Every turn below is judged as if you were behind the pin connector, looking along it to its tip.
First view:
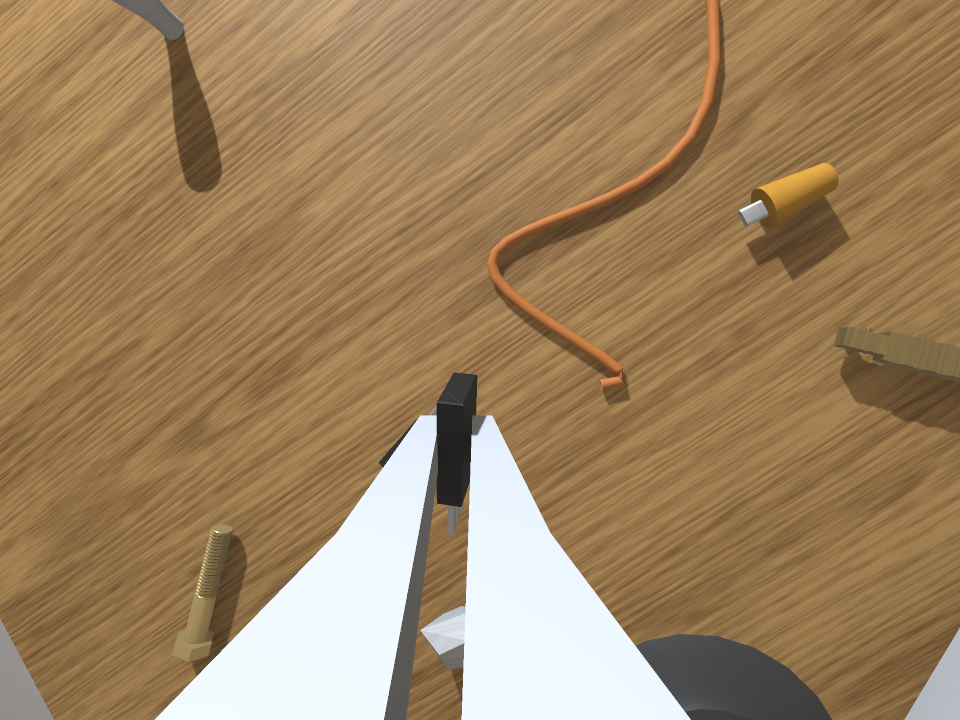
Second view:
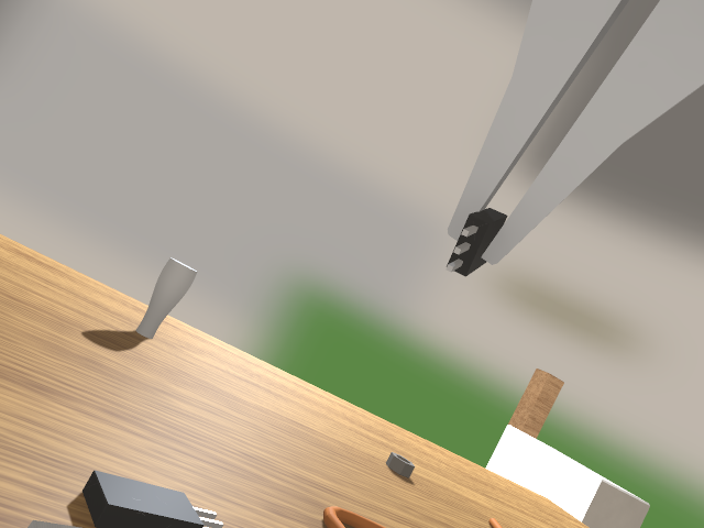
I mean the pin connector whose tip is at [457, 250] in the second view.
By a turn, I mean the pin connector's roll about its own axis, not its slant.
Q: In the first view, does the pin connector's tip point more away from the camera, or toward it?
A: Away
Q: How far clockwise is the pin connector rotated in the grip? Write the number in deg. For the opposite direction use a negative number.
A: 10
